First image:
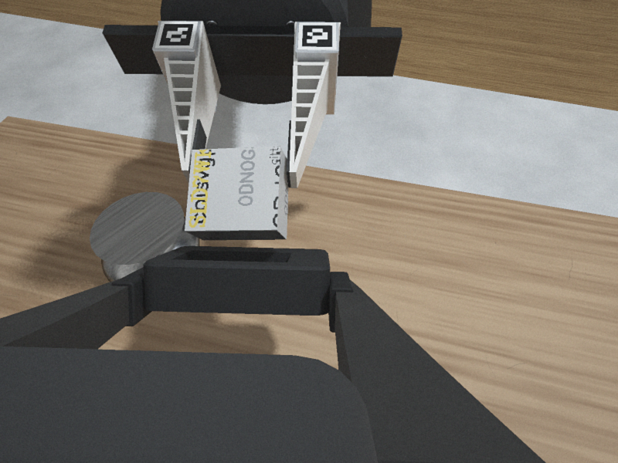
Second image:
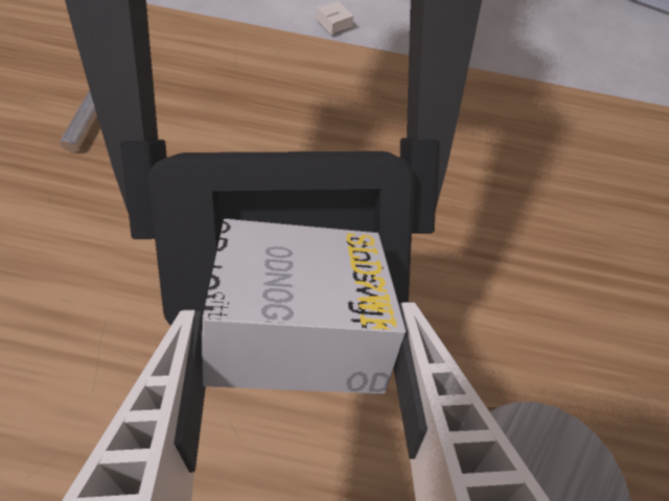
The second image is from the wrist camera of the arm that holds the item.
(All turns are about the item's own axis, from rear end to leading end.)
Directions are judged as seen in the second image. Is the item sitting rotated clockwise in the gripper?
Yes

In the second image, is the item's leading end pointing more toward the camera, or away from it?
Away

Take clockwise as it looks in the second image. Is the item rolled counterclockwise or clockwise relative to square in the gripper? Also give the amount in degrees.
8 degrees clockwise
